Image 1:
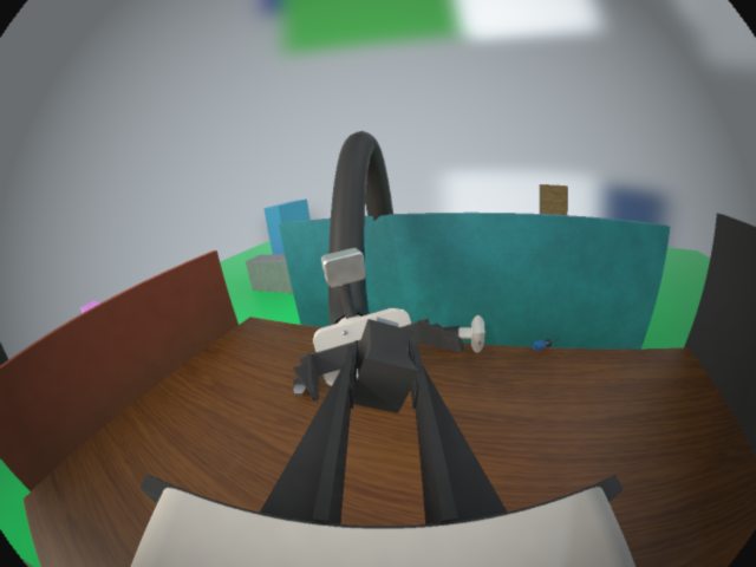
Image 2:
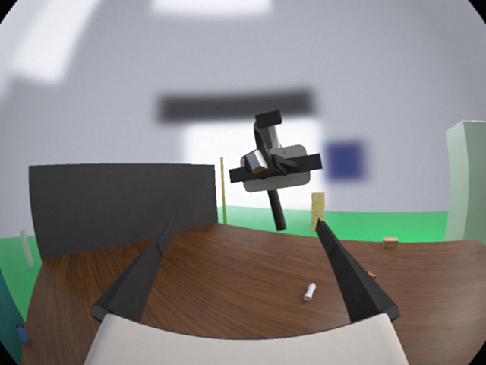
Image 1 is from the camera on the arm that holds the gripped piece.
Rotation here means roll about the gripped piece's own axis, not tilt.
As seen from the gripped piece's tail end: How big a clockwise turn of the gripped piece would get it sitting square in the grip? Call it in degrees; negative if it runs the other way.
-17
